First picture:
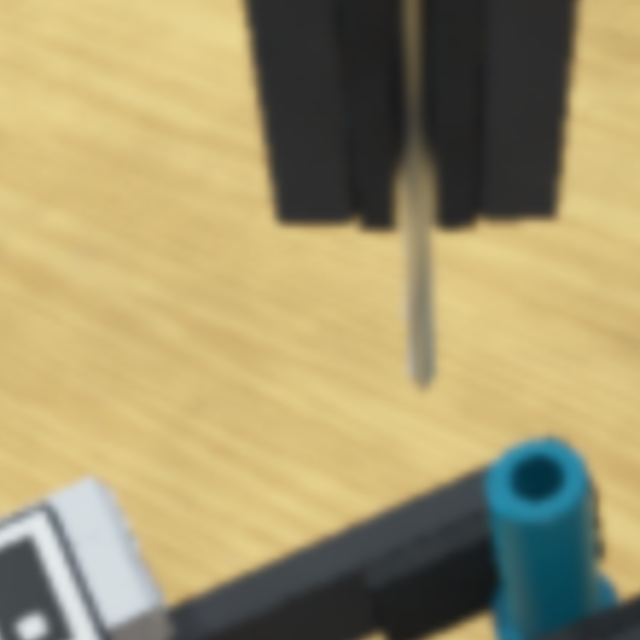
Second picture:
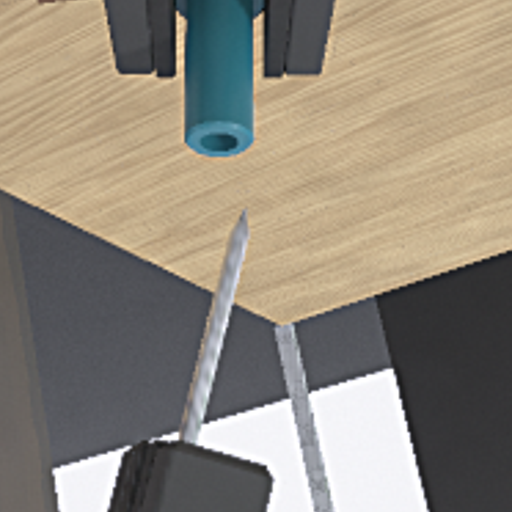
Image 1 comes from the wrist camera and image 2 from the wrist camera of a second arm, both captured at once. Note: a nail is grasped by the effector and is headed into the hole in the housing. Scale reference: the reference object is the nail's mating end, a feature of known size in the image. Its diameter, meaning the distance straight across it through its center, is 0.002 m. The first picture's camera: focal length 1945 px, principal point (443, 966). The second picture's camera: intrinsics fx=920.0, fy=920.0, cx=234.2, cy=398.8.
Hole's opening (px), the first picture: (537, 478)
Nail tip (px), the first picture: (422, 391)
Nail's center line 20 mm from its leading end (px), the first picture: (418, 233)
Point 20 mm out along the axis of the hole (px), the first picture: (512, 293)
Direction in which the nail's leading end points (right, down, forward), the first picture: [0.00, 0.20, 0.98]
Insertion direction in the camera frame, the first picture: [0.13, 0.39, 0.91]
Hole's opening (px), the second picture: (218, 142)
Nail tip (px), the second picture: (246, 208)
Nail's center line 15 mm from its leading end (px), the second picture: (211, 343)
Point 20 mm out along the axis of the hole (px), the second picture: (218, 310)
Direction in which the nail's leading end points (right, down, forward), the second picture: [0.23, -0.96, 0.17]
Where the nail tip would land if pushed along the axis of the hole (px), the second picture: (245, 112)
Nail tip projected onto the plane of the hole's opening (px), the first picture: (442, 485)

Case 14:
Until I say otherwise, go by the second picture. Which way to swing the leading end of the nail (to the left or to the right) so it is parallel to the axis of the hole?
Left

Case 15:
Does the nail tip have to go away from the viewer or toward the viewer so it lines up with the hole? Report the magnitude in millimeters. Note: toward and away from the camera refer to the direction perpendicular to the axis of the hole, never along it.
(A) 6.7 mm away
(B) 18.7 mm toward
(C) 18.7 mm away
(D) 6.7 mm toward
A

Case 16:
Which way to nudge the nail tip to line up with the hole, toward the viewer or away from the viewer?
Away

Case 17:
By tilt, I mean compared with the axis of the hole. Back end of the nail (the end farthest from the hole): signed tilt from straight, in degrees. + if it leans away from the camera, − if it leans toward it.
1.6°

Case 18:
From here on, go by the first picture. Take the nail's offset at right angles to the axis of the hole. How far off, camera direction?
1.0 mm too far from the camera.

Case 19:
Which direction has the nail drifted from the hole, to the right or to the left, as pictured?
It has drifted to the left.

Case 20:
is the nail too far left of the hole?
yes
